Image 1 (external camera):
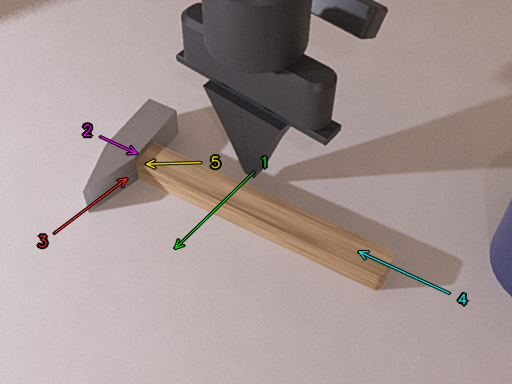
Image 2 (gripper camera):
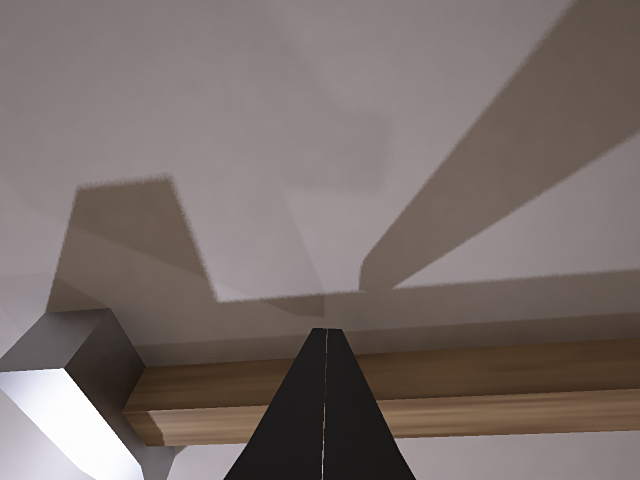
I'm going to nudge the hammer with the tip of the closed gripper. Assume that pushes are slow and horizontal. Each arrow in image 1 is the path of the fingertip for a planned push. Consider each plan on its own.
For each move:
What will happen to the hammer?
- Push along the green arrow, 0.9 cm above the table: It slides, and turns clockwise by about 50° (seen from above).
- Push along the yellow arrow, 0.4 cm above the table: It slides, and turns clockwise by about 10° (seen from above).
